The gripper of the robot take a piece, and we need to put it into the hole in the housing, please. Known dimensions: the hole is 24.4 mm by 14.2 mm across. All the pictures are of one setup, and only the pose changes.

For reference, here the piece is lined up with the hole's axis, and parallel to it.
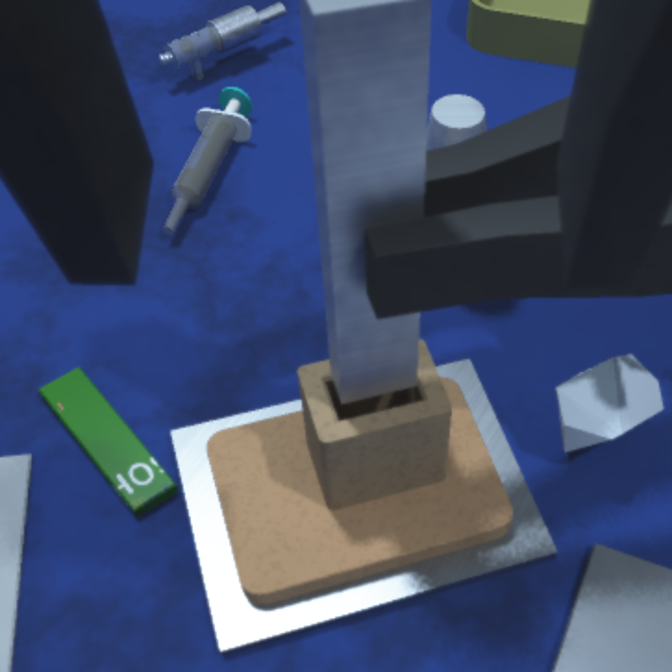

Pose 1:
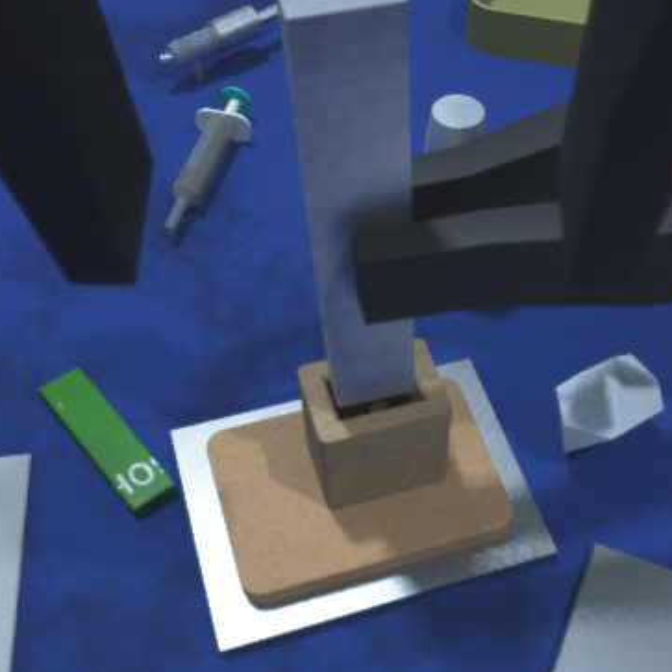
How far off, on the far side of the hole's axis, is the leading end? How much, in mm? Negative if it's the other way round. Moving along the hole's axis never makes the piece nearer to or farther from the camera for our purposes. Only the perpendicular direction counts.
-2.2
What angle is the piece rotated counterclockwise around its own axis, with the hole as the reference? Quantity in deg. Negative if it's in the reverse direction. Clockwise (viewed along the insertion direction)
-3
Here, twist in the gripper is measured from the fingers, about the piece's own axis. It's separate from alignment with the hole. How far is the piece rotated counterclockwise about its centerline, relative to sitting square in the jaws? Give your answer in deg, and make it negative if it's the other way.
0
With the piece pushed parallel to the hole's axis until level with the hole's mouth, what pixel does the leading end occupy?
x=372, y=395
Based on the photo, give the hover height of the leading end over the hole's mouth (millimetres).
5.3 mm

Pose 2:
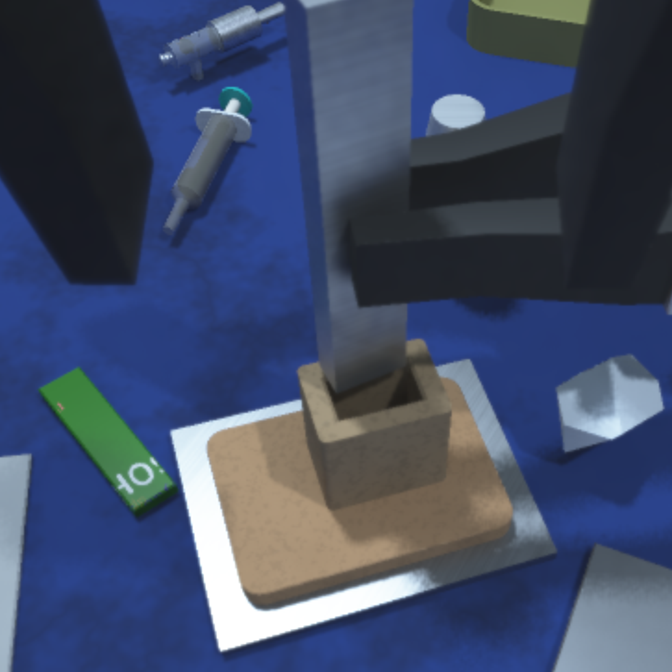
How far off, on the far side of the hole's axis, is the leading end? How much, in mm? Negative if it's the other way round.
6.5
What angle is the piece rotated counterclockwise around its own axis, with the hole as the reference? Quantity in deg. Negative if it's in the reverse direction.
10
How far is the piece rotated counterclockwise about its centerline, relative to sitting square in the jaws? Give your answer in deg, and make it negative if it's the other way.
15
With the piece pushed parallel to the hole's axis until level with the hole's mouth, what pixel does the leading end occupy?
x=362, y=370
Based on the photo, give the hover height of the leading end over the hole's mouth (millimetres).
2.2 mm

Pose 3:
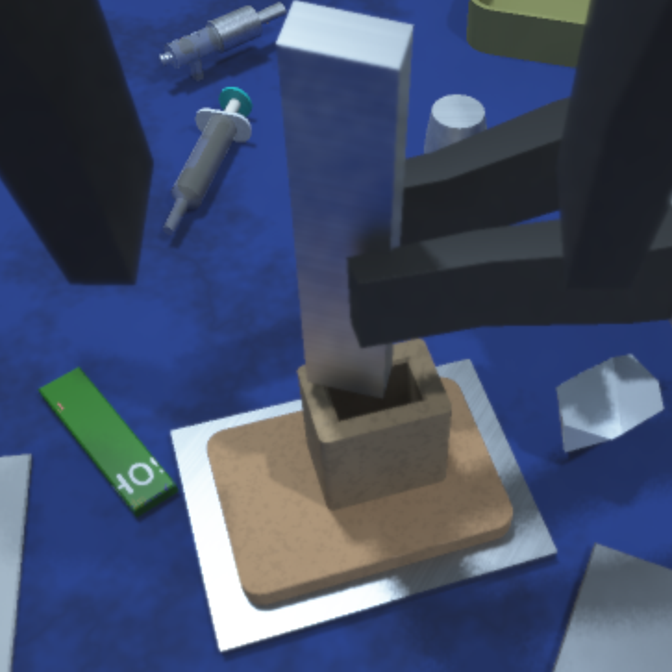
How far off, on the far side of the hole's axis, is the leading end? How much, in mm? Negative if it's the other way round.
3.1
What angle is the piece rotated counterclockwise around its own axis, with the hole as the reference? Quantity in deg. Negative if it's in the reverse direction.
-30
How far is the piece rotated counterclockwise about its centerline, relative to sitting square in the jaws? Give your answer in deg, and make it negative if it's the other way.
-30
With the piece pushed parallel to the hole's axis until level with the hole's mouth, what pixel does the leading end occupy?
x=350, y=380
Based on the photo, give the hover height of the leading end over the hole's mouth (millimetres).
3.4 mm

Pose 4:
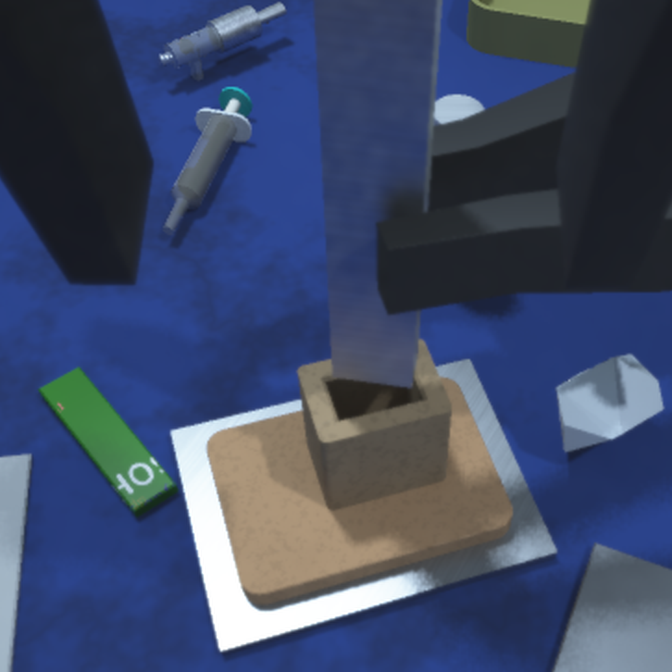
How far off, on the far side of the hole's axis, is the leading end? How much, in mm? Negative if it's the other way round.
-0.2
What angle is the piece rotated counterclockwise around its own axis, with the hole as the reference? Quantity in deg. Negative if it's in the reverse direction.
-26
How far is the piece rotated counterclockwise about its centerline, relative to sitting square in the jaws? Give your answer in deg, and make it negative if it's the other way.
-26
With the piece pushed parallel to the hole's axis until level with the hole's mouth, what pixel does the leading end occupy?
x=376, y=389
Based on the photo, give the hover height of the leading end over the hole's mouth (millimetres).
10.2 mm

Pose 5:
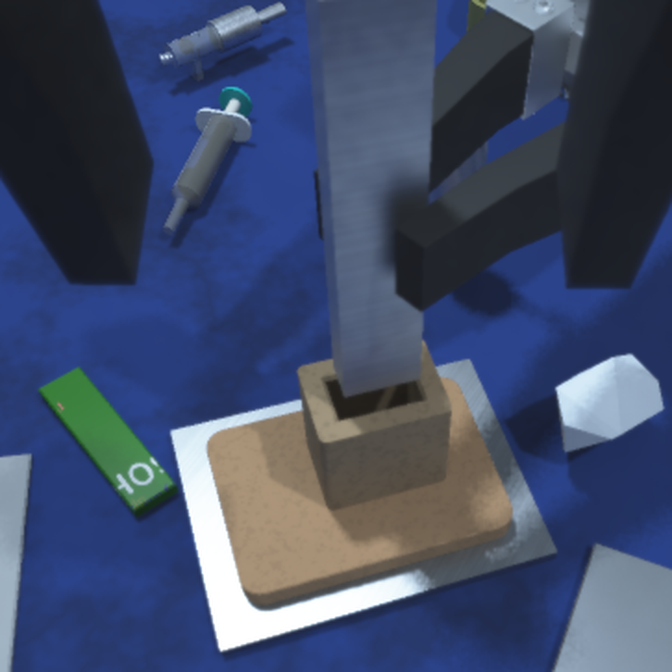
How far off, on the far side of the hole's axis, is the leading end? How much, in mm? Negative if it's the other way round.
0.4
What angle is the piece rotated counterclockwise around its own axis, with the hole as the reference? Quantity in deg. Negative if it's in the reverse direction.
0
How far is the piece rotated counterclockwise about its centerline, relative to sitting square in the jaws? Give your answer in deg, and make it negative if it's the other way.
-28
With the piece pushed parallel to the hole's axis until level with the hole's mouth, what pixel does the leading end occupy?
x=377, y=387
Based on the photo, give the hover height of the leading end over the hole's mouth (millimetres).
6.7 mm

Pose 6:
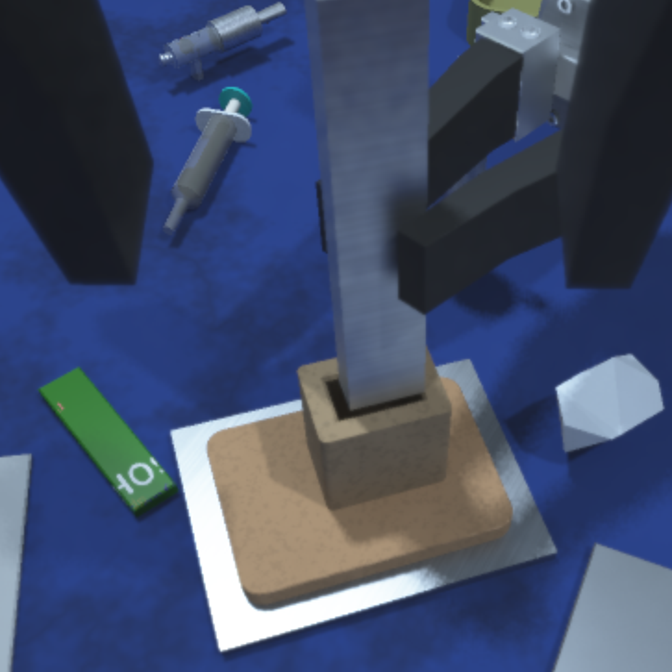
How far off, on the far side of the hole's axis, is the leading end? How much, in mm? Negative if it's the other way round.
-0.2
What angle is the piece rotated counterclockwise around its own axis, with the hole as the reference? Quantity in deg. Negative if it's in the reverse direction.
0
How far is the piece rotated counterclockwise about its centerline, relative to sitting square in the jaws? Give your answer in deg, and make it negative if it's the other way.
-29
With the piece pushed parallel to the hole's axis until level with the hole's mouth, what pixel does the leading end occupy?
x=381, y=389
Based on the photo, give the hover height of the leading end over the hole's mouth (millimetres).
1.1 mm

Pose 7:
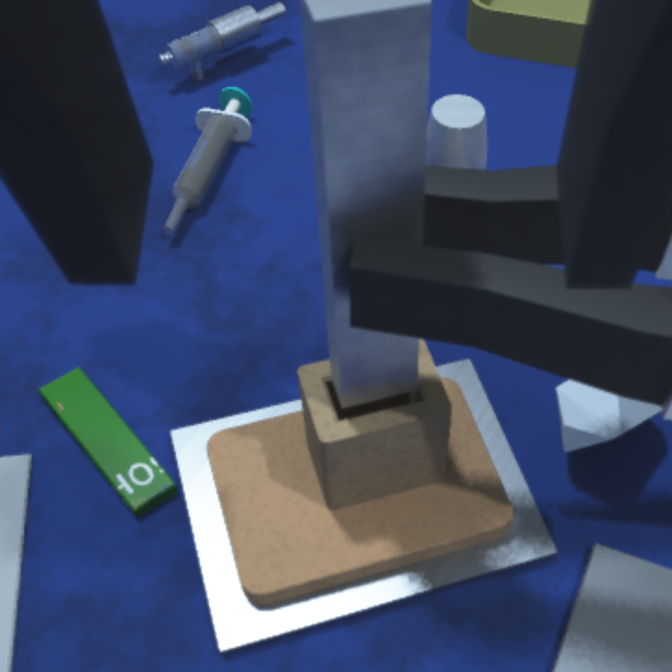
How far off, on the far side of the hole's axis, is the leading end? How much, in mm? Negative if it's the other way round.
-0.5
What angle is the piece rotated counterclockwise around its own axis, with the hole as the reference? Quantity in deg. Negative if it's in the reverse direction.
0
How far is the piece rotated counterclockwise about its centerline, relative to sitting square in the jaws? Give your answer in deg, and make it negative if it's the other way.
23
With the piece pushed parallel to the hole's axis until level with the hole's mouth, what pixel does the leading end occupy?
x=374, y=390
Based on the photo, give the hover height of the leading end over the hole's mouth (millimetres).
2.9 mm
